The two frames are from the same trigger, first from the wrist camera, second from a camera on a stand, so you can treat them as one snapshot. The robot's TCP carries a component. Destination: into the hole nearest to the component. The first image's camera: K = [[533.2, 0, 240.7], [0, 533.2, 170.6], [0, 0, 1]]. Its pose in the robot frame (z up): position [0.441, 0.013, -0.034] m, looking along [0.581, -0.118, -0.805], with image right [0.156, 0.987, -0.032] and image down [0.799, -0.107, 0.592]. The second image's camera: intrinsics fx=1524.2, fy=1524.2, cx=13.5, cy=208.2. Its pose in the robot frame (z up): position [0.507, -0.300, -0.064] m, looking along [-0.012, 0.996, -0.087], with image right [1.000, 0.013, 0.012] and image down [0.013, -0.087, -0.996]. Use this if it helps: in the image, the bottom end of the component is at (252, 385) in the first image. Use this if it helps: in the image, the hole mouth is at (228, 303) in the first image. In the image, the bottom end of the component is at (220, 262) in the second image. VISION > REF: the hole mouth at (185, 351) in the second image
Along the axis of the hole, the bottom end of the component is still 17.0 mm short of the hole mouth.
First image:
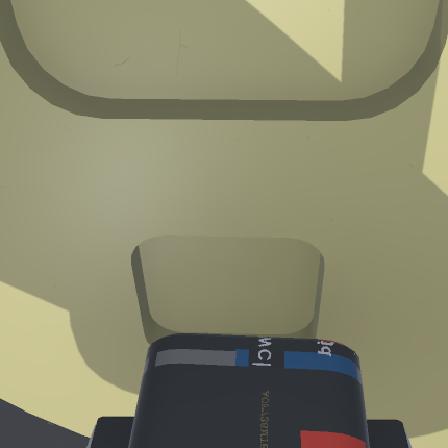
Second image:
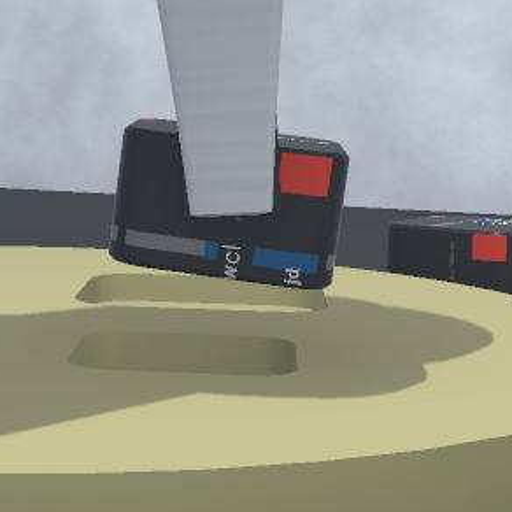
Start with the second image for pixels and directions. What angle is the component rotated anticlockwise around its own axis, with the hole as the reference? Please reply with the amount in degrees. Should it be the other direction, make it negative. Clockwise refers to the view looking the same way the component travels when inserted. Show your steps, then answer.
Across its leading end, its midline runs from (118, 248) to (323, 276)
Matched to the hole, that would run from (118, 248) to (323, 276)
So it's rolled about 0°
Answer: 0
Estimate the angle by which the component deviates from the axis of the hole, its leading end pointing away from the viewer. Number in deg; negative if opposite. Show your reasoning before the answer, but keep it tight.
If it were straight, the component would be seen about 83° from end-on
It's seen about 82° from end-on
Its back end leans 83 - 82 = 1° toward the viewer, so its leading end points away from the viewer
Answer: 1
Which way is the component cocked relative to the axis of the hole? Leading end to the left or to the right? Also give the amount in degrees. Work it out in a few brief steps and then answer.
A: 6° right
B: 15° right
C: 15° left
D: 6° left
Leading end at (220, 262)
10 mm back along its center line: (227, 211)
If it were straight, that would be at (221, 211)
The difference has a component of 5.5 px to the right
At about 5.17 px/mm, that's 5.5 / 5.17 = 1.1 mm
Its back end leans asin(1.1 / 10) = 6° that way, so its leading end points to the left
Answer: D
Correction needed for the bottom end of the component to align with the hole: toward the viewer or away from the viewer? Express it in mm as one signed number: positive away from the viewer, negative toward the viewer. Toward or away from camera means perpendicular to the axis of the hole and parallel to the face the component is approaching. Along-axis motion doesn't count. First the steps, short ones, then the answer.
The second image: leading end at (220, 262), hole at (185, 351)
The first image: leading end at (252, 385), hole at (228, 303)
Let g be the gap along the axis, d the offset away from the second image's camera, and s the offset to the right in the second image
s ≈ 6.4 mm
In the second image it looks 17.7 mm out along the axis: 0.98 g + 0.18 d = 17.7
In the first image it looks 6.3 mm across the axis (right is positive): 1.0 d + 0.1 s = 6.3
Solving: g = 17.0 mm, d = 5.7 mm
Answer: -5.7
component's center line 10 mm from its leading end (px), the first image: (250, 433)
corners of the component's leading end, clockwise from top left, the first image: (148, 331), (359, 340), (336, 428), (169, 419)
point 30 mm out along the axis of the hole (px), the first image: (220, 429)
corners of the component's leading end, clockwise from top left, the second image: (127, 235), (320, 261), (327, 293), (108, 262)
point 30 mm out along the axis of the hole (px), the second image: (188, 197)
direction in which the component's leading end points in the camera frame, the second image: [-0.11, 0.99, 0.13]
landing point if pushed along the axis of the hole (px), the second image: (218, 347)
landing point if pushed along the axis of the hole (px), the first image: (253, 320)
